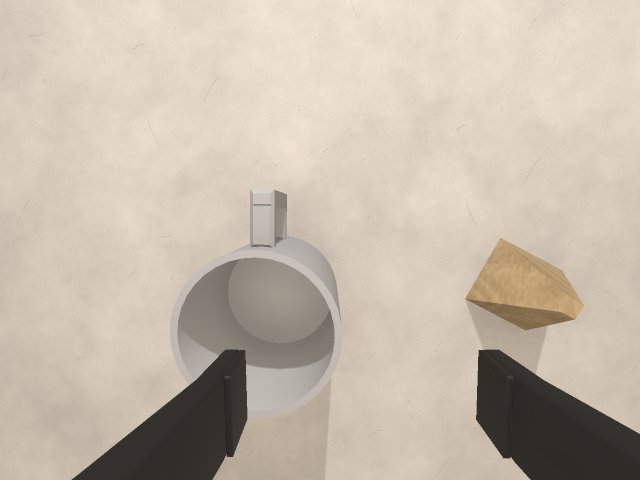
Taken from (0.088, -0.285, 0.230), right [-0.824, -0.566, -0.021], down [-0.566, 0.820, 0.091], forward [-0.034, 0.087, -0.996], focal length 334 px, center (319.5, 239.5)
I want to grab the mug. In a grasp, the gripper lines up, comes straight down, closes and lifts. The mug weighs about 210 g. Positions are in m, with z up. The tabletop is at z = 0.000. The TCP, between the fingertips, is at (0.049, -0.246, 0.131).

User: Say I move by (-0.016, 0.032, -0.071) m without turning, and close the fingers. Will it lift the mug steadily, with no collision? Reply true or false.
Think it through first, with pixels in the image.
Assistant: Open fingertips: (271, 378) and (404, 379)
Their height above the table: 0.060 m
Way in: a finger hits the mug at (262, 409).
Answer: false
